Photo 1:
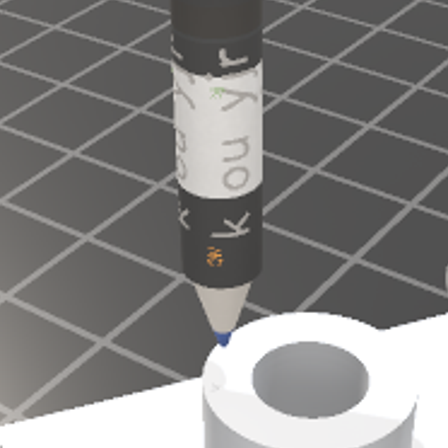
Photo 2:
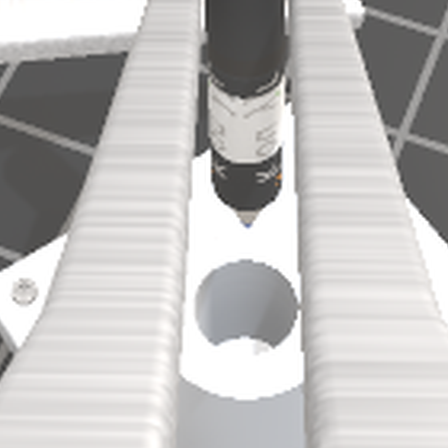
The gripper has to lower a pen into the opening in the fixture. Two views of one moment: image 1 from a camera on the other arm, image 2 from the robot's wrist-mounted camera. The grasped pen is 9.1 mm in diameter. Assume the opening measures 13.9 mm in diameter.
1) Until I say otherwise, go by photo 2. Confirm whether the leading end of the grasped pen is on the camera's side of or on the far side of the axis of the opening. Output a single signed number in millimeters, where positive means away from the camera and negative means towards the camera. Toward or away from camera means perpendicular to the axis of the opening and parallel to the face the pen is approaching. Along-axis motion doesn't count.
10.5
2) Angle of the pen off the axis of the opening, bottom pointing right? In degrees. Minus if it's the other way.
1
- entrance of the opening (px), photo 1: [310, 378]
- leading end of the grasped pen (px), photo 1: [223, 345]
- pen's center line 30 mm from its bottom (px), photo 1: [218, 119]
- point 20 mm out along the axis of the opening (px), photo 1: [316, 235]
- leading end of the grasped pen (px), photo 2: [247, 225]
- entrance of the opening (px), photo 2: [245, 306]
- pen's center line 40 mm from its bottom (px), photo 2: [246, 52]
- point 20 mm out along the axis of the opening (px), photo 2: [247, 233]
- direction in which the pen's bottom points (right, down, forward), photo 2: [0.02, 0.62, 0.78]
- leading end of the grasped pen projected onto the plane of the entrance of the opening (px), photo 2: [247, 236]
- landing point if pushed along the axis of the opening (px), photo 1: [223, 364]
